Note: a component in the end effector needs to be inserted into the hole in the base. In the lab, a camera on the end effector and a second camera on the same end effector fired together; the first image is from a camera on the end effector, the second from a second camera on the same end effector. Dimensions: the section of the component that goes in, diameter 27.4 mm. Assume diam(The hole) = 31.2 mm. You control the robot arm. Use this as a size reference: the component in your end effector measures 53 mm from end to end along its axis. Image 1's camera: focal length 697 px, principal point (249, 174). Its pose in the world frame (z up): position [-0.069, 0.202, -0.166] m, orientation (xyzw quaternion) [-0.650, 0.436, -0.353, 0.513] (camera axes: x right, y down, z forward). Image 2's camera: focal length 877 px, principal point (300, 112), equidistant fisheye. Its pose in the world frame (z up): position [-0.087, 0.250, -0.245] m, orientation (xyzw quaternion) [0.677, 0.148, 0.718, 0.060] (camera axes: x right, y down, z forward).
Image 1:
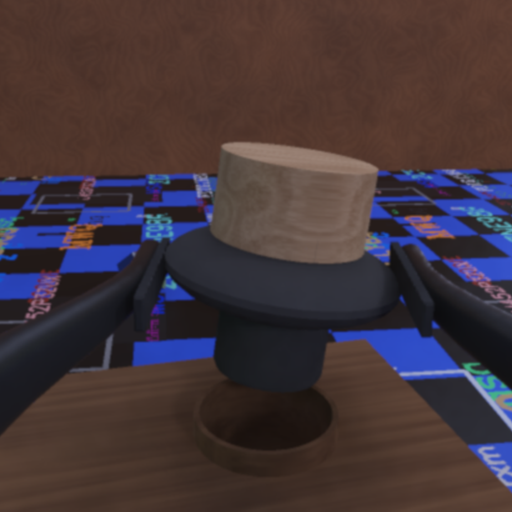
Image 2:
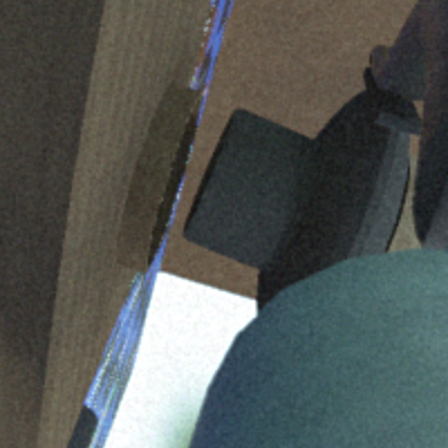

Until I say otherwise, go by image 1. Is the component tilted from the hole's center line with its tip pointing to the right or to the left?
Left

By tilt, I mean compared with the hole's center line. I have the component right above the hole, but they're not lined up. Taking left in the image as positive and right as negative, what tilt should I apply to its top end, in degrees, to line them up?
7°

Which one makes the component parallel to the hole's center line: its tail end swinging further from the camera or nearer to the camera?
Nearer

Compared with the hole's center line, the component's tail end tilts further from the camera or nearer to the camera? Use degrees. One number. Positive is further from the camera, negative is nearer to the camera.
4

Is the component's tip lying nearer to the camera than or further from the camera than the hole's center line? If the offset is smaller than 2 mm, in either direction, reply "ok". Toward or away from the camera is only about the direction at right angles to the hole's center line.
Further

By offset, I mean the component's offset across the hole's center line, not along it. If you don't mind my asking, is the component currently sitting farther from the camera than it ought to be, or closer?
farther
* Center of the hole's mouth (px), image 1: (266, 410)
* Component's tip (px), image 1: (266, 366)
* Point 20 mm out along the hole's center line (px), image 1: (267, 331)
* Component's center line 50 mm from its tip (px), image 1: (297, 170)
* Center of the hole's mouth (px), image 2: (174, 182)
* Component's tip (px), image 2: (208, 171)
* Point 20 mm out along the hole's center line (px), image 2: (282, 215)
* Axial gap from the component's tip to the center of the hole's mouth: 4.8 mm
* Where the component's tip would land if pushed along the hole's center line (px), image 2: (184, 164)
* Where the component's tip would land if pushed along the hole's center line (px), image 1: (266, 384)
